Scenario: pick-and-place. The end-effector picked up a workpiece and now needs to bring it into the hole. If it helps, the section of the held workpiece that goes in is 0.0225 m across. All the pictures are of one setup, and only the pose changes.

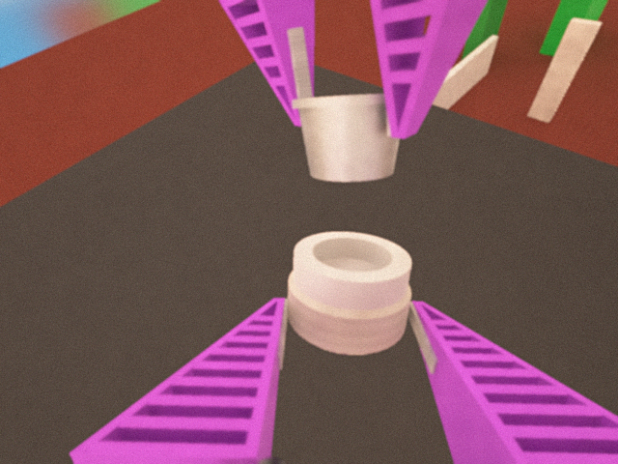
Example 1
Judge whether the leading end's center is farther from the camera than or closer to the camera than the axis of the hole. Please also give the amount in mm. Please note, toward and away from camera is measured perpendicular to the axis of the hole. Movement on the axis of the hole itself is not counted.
3 mm closer
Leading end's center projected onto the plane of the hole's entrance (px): [343, 256]
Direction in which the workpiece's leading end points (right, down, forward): [0.05, 0.93, 0.36]

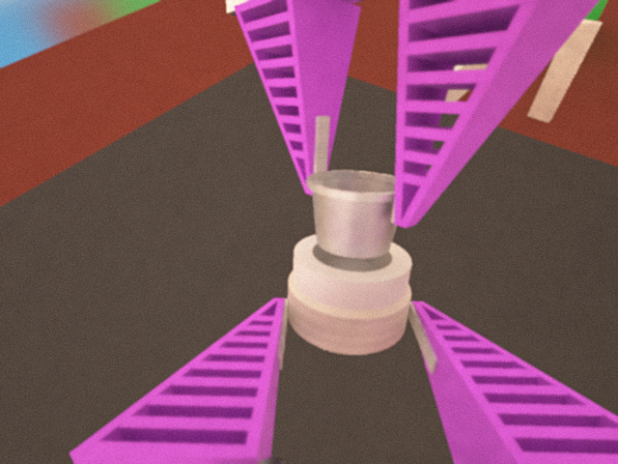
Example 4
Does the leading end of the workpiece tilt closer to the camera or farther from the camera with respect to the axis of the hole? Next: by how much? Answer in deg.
0 degrees
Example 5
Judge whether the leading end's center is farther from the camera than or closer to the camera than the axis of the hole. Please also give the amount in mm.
0 mm
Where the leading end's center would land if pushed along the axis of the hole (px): [351, 252]
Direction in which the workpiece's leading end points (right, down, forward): [-0.05, 0.93, 0.36]

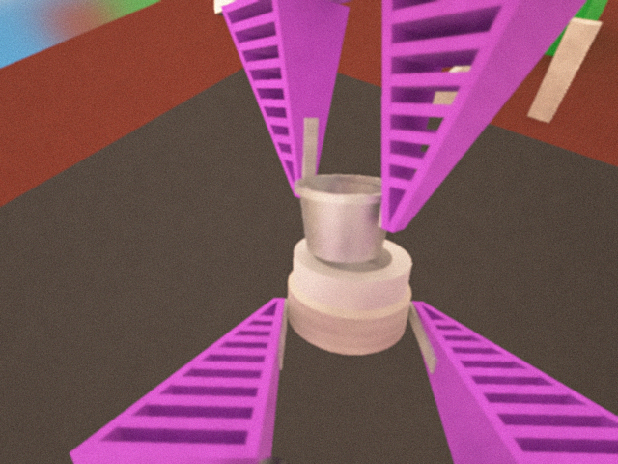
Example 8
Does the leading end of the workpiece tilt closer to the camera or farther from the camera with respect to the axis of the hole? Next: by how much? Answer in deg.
1 degree closer
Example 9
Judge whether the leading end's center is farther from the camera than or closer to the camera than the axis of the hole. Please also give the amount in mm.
3 mm closer
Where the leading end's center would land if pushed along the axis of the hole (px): [342, 255]
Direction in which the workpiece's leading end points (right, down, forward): [-0.02, 0.94, 0.33]

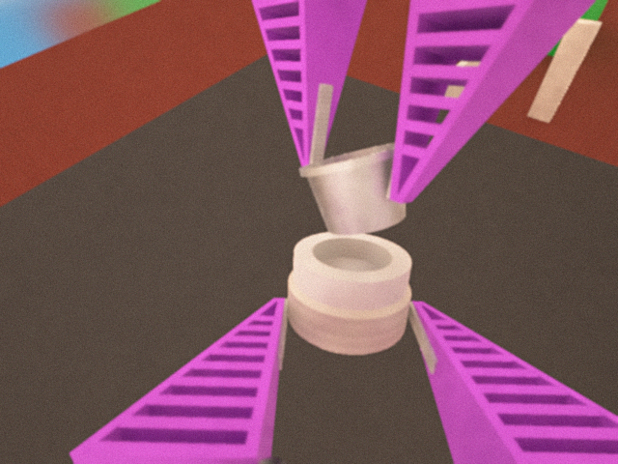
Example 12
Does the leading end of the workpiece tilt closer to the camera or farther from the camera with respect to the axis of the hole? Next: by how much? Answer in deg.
3 degrees closer
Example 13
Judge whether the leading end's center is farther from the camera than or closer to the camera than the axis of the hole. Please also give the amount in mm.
3 mm closer
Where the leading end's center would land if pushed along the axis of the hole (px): [361, 258]
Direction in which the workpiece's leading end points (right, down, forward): [0.24, 0.94, 0.26]
